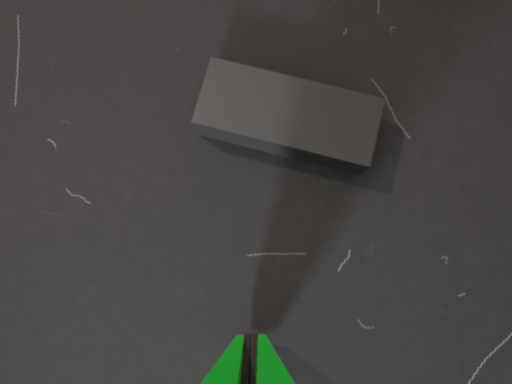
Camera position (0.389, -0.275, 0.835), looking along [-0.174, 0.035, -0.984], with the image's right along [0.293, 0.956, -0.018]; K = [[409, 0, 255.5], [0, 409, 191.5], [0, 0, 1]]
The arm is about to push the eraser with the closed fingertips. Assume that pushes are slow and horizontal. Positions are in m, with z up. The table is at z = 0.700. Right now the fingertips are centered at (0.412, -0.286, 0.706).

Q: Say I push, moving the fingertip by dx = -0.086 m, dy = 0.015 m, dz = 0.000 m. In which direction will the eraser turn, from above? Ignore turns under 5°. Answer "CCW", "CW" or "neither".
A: CW

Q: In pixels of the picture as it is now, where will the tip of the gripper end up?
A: (219, 80)

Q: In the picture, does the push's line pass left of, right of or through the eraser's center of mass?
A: Left of it

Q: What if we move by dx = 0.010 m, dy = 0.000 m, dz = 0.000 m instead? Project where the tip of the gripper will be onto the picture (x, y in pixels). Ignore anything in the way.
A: (261, 382)
